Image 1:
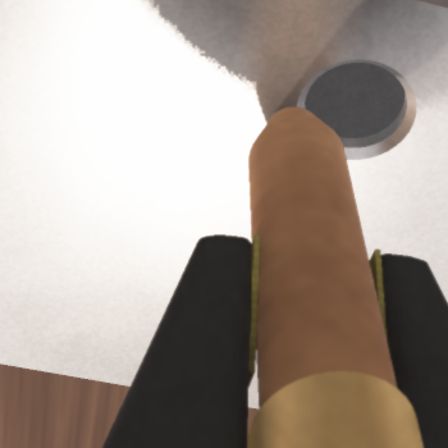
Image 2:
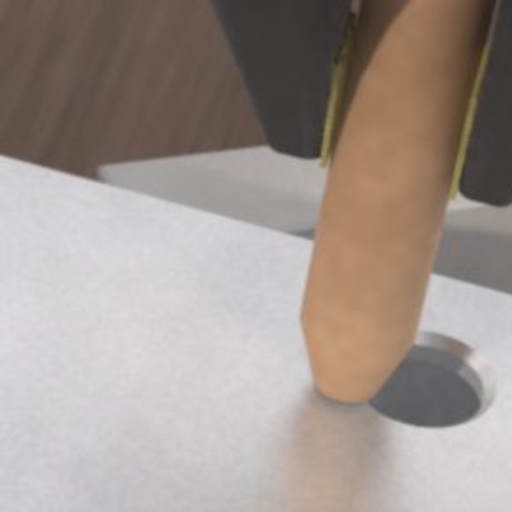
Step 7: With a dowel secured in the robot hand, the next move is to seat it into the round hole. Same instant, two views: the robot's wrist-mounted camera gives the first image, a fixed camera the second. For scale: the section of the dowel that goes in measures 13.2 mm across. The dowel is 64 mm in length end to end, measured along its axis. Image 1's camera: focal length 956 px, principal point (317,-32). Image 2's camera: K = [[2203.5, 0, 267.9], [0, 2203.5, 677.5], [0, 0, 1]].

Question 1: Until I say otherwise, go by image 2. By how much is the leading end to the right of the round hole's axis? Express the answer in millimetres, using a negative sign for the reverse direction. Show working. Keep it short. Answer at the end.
Leading end at (345,382), round hole at (423,377)
Gap along the axis ≈ 0.5 mm
Pushed straight in, it lands at (344,386)
Its miss has a component of 75.6 px to the left
Scale that way ≈ 8.73 px/mm
Offset = 75.6 / 8.73 = 8.7 mm
Answer: -8.7
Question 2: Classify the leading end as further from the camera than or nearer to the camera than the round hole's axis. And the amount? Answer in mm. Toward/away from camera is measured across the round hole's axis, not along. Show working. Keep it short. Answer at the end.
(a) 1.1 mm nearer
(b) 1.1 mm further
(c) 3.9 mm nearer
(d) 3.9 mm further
Image 2: leading end at (345,382), round hole at (423,377)
Image 1: leading end at (292,129), round hole at (356,111)
Let g be the gap along the axis, d the offset away from image 2's camera, and s the offset to the right in image 2
s ≈ -8.7 mm
In image 2 it looks -2.2 mm out along the axis: 0.77 g + 0.64 d + 0.01 s = -2.2
In image 1 it looks 1.4 mm out along the axis: 0.57 g - 0.79 d + 0.22 s = 1.4
Solving: g = 0.5 mm, d = -3.9 mm
Answer: c
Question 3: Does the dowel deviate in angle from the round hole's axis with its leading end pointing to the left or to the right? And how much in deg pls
2° left
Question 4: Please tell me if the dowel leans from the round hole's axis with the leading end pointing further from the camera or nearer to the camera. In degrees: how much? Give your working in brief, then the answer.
Leading end at (345,382)
30 mm back along its center line: (395,151)
If it were straight, that would be at (381,162)
The difference has a component of 14.9 px further from the camera
At about 5.57 px/mm, that's 14.9 / 5.57 = 2.7 mm
Its rear end leans asin(2.7 / 30) = 5° that way, so its leading end points nearer to the camera
Answer: 5° nearer
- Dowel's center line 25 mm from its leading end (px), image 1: (307,239)
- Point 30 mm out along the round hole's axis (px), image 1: (376,262)
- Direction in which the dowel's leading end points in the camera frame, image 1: [-0.09, -0.37, 0.93]
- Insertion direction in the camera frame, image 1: [-0.04, -0.44, 0.90]
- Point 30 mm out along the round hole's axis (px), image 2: (466,159)
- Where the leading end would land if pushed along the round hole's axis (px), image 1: (292,127)
